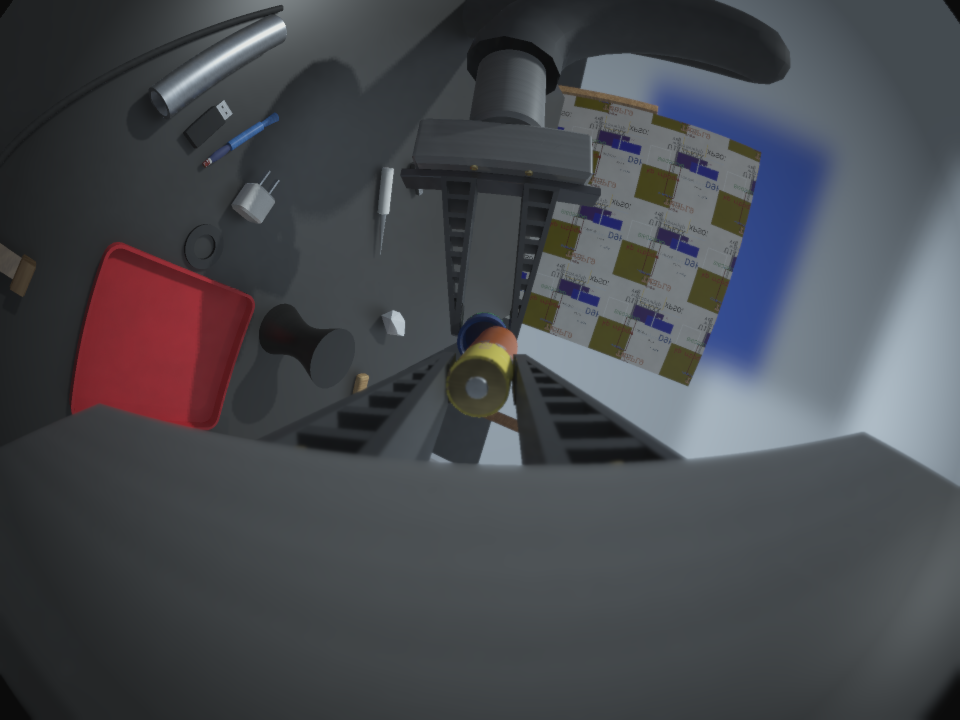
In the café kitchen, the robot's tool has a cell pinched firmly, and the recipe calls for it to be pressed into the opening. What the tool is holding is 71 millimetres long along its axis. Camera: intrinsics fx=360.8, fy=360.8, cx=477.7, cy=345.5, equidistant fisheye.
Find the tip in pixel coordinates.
(497, 346)
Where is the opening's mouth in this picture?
(482, 342)
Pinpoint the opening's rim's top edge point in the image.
(482, 321)
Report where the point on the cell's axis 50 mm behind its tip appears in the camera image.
(484, 371)
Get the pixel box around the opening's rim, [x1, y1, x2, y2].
[462, 321, 503, 362]
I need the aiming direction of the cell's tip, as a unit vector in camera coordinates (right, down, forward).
[0.14, -0.18, 0.97]
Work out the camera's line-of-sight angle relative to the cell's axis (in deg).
12°
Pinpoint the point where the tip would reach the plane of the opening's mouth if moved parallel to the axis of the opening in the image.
(497, 342)
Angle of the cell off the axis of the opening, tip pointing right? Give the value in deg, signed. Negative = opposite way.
+5
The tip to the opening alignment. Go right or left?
left
